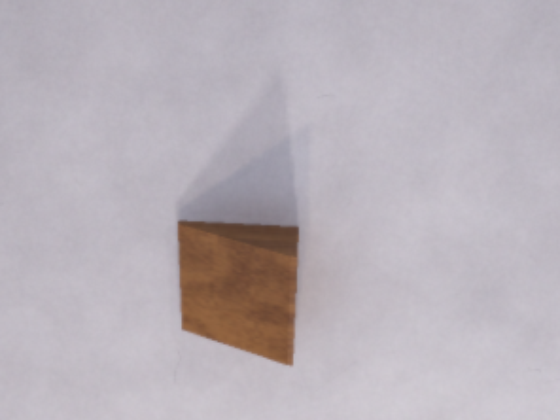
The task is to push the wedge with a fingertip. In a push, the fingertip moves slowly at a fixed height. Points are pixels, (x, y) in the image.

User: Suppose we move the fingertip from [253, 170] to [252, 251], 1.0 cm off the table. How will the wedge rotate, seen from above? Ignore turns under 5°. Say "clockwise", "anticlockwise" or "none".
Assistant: none
